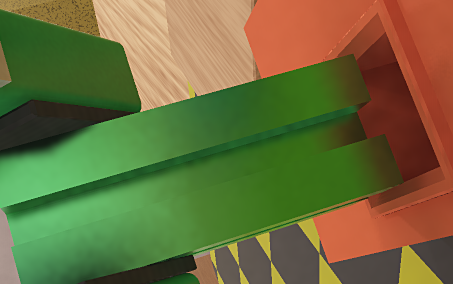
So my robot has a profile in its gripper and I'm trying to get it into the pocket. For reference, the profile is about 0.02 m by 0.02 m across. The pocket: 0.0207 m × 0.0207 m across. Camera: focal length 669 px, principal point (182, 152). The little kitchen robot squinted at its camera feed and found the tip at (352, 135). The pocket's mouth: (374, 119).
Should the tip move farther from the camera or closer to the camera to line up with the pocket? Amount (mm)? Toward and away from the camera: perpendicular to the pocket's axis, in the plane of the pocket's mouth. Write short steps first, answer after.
Tip at (352, 135), pocket at (374, 119)
Gap along the axis ≈ 2.6 mm
Pushed straight in, it lands at (367, 130)
Its miss has a component of 9.9 px farther from the camera
Scale that way ≈ 2.99 px/mm
Offset = 9.9 / 2.99 = 3.3 mm
Final answer: closer, 3.3 mm
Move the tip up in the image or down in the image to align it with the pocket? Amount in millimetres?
up, 1.4 mm
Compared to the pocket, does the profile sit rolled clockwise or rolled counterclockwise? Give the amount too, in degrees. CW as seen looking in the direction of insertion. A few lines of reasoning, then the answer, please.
Across its tip, its midline runs from (330, 77) to (375, 195)
Matched to the pocket, that would run from (330, 77) to (375, 195)
So it's rolled about 0°
Final answer: 0°
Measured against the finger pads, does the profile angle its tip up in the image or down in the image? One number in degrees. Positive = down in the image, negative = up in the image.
0
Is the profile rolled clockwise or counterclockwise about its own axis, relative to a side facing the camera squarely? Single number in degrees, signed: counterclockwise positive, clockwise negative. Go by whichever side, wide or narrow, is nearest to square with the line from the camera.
8
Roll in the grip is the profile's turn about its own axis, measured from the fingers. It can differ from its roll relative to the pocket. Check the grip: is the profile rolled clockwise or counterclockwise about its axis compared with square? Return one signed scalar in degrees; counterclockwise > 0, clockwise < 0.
0
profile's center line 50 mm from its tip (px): (39, 229)
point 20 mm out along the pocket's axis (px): (253, 155)
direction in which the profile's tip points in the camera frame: [0.94, -0.27, 0.19]
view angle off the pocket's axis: 63°
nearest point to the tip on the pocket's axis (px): (358, 124)
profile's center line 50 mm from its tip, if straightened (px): (39, 229)
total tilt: 0°
